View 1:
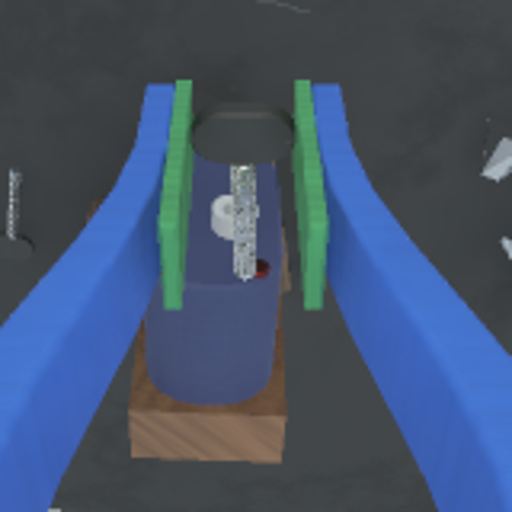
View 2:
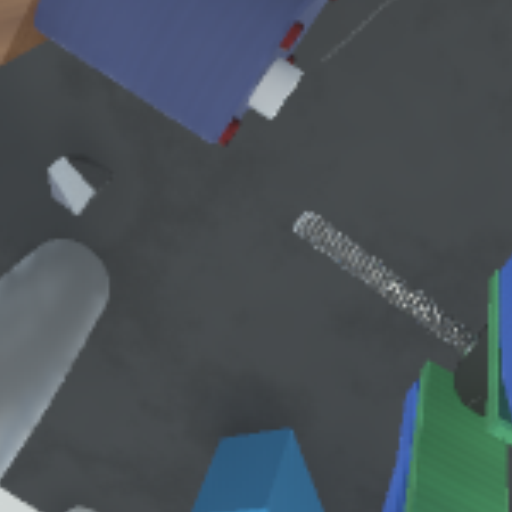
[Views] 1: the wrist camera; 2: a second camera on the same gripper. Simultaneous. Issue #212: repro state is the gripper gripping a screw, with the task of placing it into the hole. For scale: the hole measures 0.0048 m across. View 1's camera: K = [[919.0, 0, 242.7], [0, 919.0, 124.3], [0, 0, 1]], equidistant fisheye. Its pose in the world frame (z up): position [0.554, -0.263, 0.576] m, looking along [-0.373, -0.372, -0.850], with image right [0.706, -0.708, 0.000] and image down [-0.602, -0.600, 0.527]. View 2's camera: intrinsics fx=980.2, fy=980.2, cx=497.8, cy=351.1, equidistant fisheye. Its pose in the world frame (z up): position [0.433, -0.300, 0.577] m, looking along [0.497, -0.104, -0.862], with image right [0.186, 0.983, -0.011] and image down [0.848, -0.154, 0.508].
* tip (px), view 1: (245,270)
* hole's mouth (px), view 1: (234,207)
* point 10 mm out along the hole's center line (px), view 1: (236,169)
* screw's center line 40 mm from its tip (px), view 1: (242,109)
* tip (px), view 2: (301,220)
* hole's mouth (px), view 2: (287,95)
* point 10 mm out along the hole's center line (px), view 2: (335,128)
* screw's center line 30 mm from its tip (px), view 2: (474,348)
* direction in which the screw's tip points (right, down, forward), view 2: [-0.80, -0.59, -0.05]
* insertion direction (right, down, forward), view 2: [-0.80, -0.52, -0.30]
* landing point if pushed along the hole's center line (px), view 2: (229,173)
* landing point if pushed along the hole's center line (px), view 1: (242,319)
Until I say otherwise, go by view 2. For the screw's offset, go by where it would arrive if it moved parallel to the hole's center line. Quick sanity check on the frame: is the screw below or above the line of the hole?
Below
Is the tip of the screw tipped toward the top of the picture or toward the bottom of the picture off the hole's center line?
up
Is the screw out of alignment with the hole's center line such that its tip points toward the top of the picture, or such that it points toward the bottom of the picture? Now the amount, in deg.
up, 3 deg
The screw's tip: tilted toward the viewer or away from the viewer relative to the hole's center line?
away
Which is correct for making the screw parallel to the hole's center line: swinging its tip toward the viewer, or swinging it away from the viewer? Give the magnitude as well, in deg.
toward, 14 deg
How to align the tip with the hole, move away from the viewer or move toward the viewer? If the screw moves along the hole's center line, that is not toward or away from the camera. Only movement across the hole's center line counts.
away
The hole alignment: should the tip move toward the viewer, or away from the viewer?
away
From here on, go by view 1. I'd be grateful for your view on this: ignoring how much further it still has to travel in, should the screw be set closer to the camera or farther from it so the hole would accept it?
farther
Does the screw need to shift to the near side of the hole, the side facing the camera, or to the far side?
far
